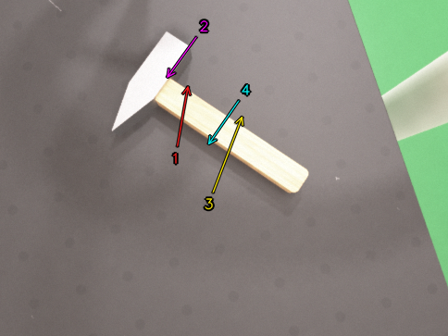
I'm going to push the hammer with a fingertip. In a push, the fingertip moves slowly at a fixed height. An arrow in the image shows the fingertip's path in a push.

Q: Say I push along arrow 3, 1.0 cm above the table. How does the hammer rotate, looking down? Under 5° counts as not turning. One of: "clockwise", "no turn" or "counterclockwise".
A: counterclockwise

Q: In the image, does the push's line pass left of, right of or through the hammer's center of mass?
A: Right of it

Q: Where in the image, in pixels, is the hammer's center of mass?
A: (161, 85)

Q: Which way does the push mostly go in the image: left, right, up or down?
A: up

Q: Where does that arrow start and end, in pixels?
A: From (213, 192) to (241, 117)
